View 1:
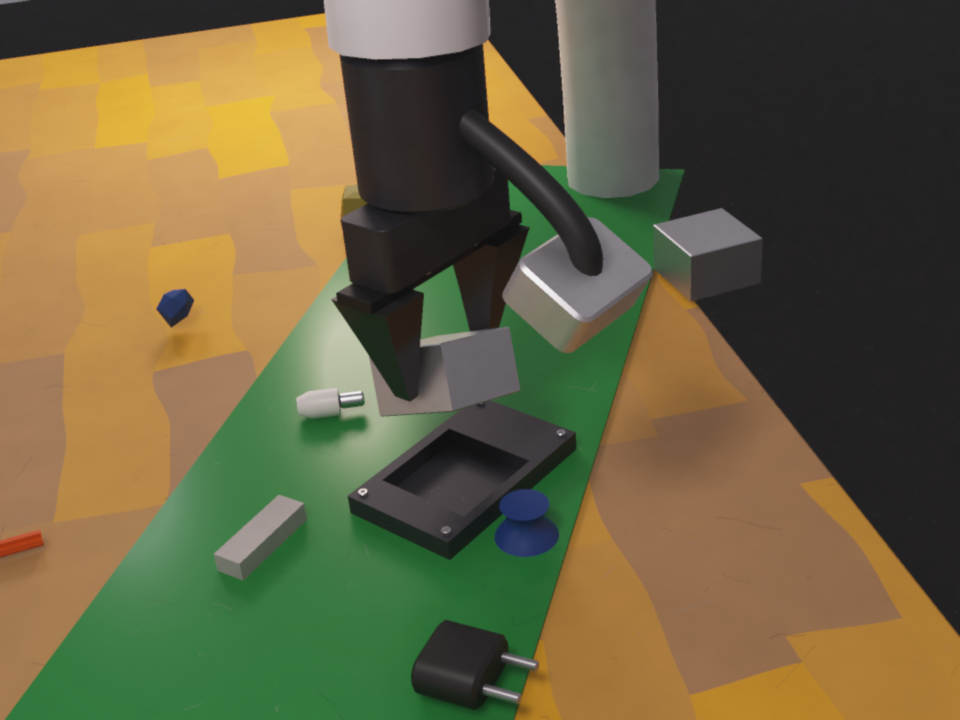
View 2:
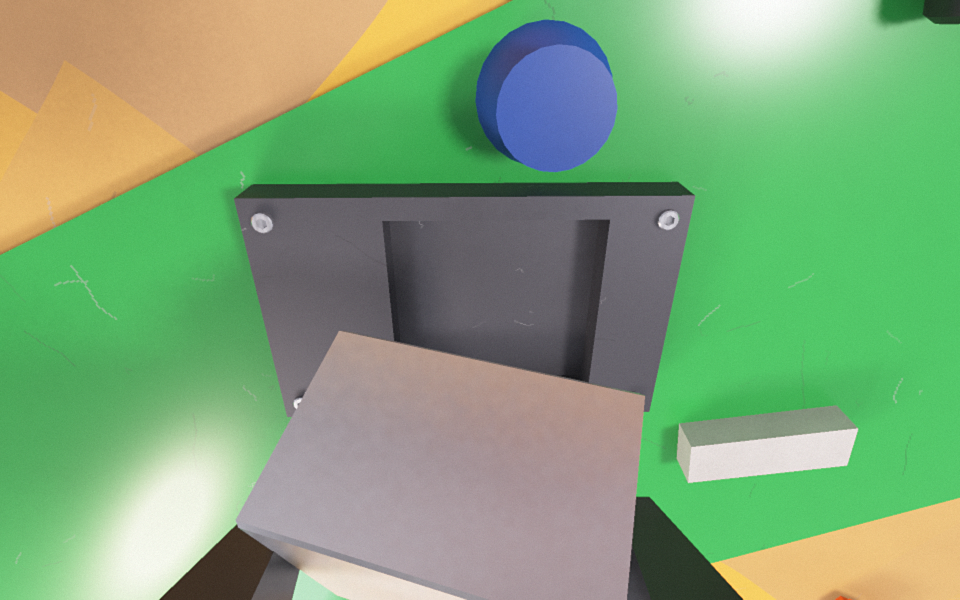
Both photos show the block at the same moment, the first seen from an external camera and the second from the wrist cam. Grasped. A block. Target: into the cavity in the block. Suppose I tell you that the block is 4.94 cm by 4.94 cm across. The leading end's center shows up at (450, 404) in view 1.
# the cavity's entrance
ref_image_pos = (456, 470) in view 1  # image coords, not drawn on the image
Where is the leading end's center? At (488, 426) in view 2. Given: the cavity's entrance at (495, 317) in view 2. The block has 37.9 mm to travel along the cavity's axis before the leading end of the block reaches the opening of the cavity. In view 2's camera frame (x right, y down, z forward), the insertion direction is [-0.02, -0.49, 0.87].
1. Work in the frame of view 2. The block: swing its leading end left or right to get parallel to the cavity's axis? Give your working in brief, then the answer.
Leading end at (488, 426)
20 mm back along its center line: (458, 532)
If it were straight, that would be at (493, 515)
The difference has a component of 37.6 px left
At about 6.03 px/mm, that's 37.6 / 6.03 = 6.2 mm
Its tail end leans asin(6.2 / 20) = 18° that way, so its leading end points right
=> Left
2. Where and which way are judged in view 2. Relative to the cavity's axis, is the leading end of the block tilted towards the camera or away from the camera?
Towards
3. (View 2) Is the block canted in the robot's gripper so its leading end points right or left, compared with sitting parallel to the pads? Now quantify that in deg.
Right, 16 degrees
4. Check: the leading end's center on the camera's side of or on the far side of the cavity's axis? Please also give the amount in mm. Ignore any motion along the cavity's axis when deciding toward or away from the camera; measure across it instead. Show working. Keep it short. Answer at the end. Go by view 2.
View 2: leading end at (488, 426), cavity at (495, 317)
View 1: leading end at (450, 404), cavity at (456, 470)
Let g be the gap along the axis, d the offset away from view 2's camera, and s the offset to the right in view 2
s ≈ -3.0 mm
In view 2 it looks 21.0 mm out along the axis: 0.52 g + 0.85 d + 0.02 s = 21.0
In view 1 it looks 32.4 mm out along the axis: 0.8 g + 0.38 d - 0.46 s = 32.4
Solving: g = 38.1 mm, d = 1.5 mm
=> Far side, 1.5 mm
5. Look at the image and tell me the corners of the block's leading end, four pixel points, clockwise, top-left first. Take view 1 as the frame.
(381, 416), (448, 397), (518, 391), (452, 411)
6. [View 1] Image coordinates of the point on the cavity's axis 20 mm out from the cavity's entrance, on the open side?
(452, 437)
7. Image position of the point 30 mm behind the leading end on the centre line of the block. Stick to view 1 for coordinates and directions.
(439, 343)
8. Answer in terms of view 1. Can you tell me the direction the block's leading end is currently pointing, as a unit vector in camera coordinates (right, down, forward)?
[0.18, 0.98, 0.08]
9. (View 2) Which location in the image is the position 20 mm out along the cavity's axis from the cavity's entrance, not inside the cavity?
(499, 364)
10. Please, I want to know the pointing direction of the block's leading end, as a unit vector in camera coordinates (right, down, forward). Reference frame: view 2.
[0.27, -0.76, 0.60]
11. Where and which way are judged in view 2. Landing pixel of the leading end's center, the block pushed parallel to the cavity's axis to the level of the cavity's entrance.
(483, 323)
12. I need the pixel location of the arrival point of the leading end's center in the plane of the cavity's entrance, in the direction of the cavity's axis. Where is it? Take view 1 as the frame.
(457, 466)
